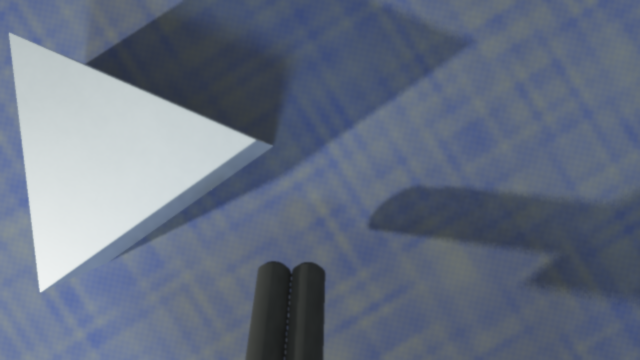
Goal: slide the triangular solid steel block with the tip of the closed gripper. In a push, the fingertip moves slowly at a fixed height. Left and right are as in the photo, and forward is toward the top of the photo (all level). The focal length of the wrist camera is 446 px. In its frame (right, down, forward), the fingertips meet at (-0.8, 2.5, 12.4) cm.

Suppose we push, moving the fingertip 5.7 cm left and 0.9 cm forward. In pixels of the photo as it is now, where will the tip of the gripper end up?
(90, 235)

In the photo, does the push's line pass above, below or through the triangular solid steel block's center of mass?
Below it

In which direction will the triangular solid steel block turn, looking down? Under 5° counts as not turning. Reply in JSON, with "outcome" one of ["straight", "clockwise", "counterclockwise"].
{"outcome": "clockwise"}

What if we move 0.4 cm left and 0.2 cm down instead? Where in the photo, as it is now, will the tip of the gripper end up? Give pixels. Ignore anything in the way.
(277, 266)

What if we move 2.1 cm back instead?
(292, 342)
